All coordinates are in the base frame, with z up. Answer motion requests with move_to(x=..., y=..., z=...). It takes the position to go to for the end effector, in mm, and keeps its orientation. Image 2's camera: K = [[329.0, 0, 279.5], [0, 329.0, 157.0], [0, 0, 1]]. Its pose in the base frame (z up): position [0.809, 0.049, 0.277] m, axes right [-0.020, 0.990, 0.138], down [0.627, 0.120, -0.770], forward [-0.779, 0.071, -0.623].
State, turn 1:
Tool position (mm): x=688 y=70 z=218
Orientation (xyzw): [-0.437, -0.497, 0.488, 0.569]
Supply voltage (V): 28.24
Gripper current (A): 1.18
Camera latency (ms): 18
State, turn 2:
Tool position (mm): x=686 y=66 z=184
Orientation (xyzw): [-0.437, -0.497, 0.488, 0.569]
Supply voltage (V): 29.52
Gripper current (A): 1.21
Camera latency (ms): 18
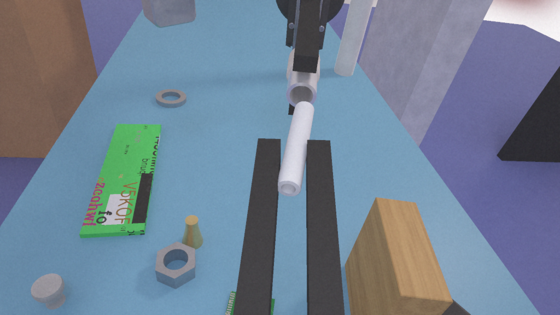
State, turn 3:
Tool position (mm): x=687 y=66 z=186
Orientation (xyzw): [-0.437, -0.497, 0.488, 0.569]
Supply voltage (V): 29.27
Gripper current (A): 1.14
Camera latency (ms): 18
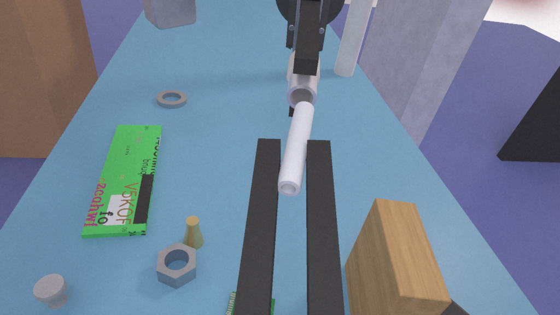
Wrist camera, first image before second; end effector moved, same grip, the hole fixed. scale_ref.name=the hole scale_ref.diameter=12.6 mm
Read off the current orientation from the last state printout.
[-0.437, -0.497, 0.488, 0.569]
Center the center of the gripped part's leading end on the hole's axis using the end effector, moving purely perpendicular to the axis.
move_to(x=687, y=64, z=186)
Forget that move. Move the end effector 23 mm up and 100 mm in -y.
move_to(x=687, y=-34, z=209)
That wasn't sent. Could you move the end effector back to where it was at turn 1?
move_to(x=688, y=70, z=218)
